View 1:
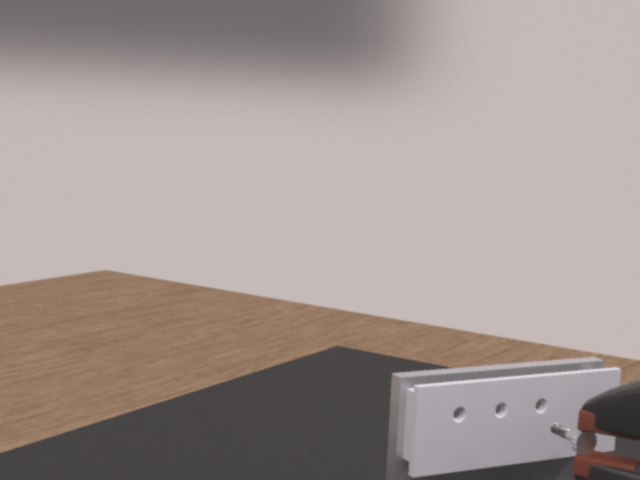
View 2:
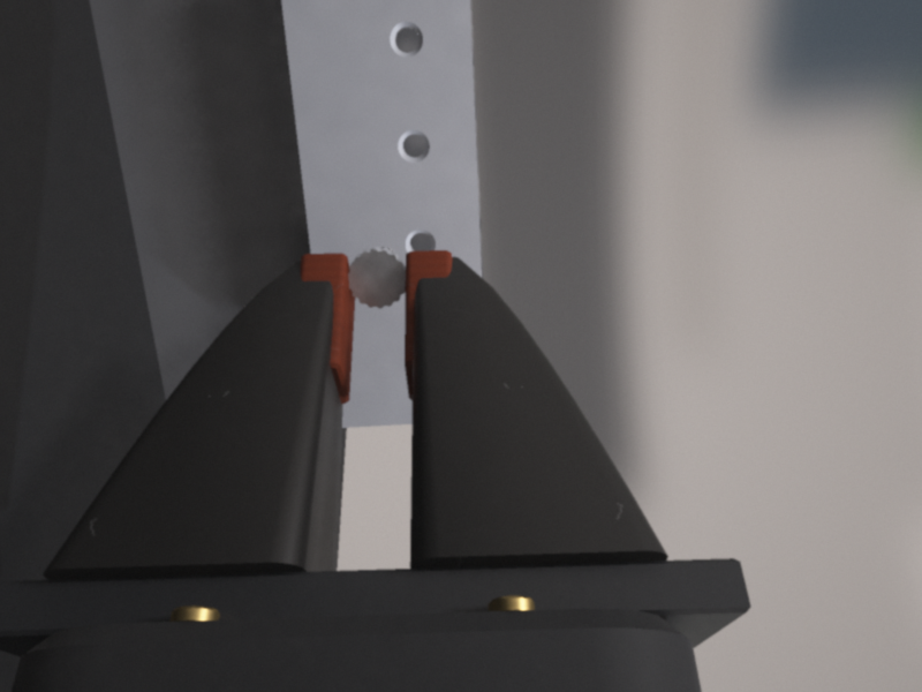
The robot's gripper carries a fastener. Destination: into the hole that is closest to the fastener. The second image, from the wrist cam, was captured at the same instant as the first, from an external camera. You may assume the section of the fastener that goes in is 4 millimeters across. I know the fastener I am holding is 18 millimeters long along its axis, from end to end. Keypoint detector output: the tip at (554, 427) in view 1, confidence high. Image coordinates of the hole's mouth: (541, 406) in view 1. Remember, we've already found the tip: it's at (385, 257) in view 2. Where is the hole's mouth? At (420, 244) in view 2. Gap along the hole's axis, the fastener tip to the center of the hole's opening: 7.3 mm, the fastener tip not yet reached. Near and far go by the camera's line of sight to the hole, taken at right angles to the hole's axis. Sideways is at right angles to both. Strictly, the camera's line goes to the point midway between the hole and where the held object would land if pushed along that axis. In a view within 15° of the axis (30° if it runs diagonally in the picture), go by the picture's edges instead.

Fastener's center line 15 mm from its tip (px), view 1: (581, 440)
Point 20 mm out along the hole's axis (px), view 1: (576, 421)
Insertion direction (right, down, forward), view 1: [-0.44, -0.14, 0.89]
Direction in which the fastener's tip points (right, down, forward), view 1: [-0.44, -0.14, 0.89]
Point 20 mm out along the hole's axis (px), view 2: (417, 266)
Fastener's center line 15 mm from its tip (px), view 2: (379, 275)
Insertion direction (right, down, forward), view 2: [-0.02, -0.31, 0.95]
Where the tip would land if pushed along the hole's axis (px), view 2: (388, 249)
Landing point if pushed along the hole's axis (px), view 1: (541, 422)
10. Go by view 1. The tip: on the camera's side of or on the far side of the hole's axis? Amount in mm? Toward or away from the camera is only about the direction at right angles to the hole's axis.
Far side, 3.1 mm
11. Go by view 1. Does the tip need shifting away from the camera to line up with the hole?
No
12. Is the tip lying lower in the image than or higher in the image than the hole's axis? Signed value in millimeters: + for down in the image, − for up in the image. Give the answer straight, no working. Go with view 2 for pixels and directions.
1.0
